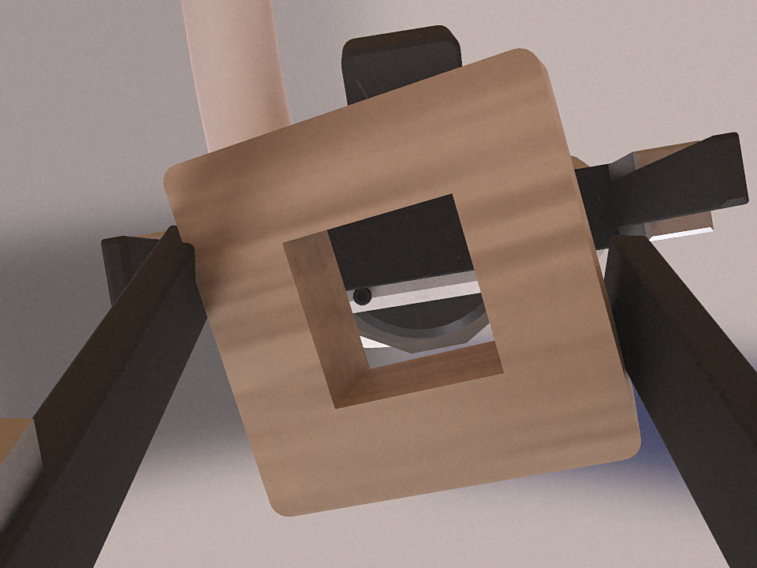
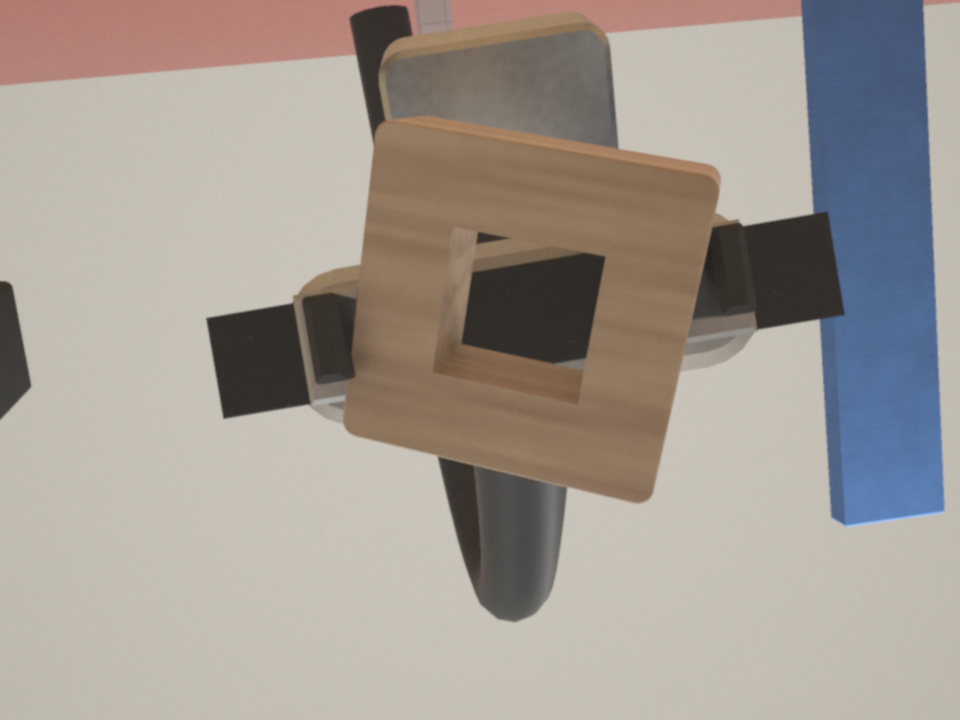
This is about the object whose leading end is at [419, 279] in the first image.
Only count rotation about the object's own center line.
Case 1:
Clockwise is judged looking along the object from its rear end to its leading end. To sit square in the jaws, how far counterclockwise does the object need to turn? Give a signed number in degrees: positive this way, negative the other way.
-19
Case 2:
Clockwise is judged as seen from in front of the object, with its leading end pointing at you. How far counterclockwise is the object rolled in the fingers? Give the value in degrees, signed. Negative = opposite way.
-19
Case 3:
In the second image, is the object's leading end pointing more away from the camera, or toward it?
Toward
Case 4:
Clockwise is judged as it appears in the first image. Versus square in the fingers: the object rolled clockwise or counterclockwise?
Counterclockwise
